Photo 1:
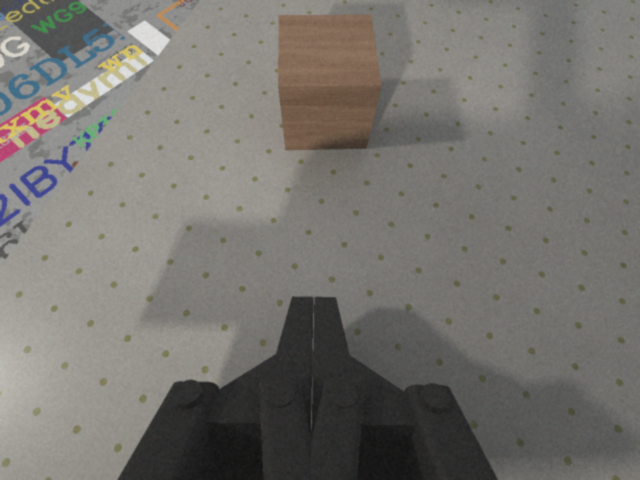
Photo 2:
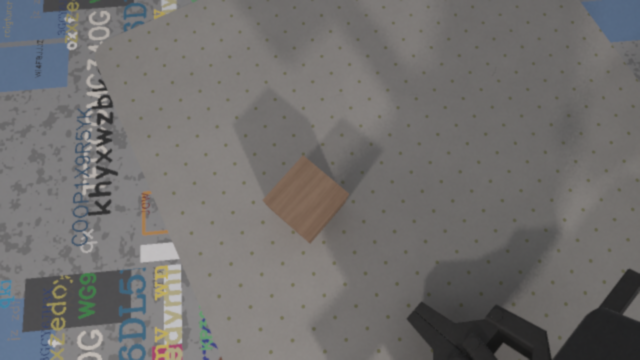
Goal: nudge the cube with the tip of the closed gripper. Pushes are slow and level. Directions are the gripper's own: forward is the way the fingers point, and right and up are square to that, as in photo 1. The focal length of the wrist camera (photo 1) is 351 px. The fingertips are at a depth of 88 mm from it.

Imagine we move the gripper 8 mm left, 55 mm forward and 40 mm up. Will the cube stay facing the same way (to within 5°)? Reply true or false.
false

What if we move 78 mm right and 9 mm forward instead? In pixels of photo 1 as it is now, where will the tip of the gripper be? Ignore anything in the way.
(595, 308)
